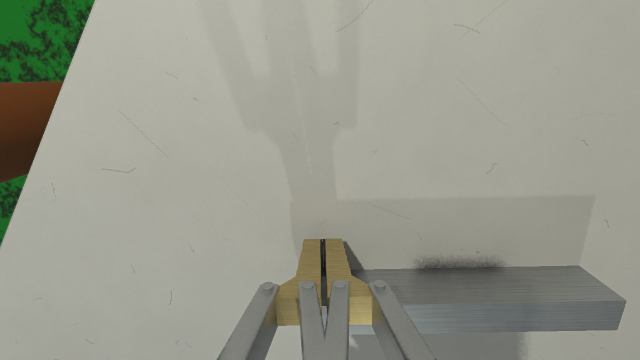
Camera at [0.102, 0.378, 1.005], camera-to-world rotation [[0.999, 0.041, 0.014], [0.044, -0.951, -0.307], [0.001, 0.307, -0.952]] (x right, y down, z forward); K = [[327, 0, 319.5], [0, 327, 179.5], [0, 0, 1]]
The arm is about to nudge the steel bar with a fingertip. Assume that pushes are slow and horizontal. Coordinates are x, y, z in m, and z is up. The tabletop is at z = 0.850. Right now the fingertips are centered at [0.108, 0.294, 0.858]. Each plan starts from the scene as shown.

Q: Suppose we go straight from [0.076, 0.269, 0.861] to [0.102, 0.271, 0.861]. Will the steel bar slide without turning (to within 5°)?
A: Yes.

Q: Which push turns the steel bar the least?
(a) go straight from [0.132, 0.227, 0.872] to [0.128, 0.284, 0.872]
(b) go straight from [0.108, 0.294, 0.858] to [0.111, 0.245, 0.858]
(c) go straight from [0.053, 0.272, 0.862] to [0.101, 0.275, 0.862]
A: (c)

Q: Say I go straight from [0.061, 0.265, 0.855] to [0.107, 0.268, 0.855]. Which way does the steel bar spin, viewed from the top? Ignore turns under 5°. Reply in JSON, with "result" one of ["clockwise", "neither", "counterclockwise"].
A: {"result": "neither"}

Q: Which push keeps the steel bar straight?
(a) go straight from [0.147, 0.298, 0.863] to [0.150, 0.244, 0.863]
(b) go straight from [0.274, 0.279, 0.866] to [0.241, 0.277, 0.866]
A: (b)

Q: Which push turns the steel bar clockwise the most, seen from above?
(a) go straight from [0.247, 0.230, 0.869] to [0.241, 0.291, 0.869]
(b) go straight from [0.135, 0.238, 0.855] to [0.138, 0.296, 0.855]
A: (b)
